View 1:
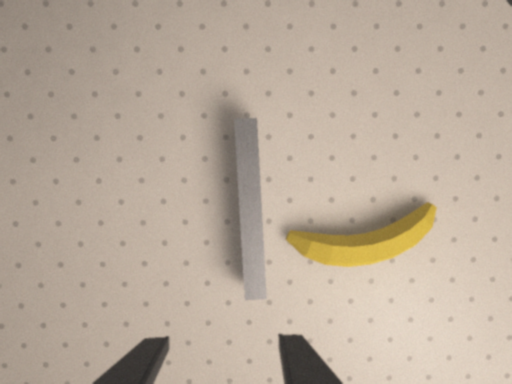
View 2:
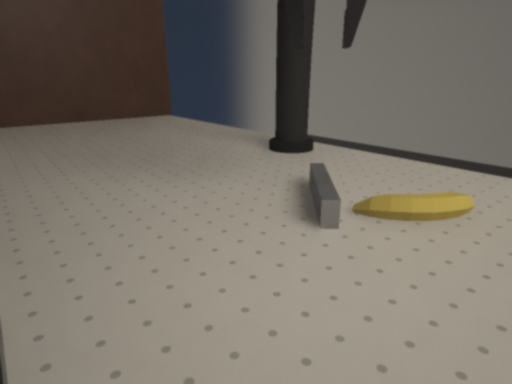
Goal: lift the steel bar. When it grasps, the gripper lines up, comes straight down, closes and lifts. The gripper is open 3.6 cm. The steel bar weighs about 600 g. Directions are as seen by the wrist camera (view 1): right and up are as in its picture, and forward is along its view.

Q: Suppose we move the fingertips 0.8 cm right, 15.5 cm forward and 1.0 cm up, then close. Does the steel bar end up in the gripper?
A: Yes.
